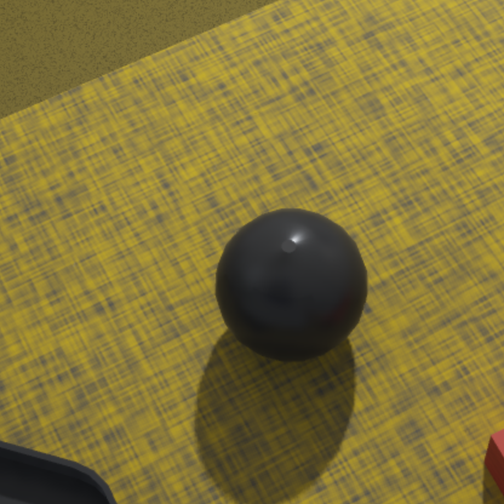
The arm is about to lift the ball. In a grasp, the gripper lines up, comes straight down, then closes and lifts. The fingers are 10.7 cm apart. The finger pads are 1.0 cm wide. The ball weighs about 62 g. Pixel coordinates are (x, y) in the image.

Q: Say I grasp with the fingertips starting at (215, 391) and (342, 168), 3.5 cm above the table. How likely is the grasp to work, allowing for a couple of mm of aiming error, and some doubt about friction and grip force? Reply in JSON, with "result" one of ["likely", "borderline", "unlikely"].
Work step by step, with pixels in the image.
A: Way in: clear.
The fingers overlap it by 2.3 cm from their tips.
Width at the pads: 5.6 cm
Once gripped, the pads press on it about 10° from head-on.
Weight: about 62 g
Center of mass: (291, 284), 0.4 cm horizontally from the middle of where it's gripped
The pads can hold that.
Answer: {"result": "likely"}
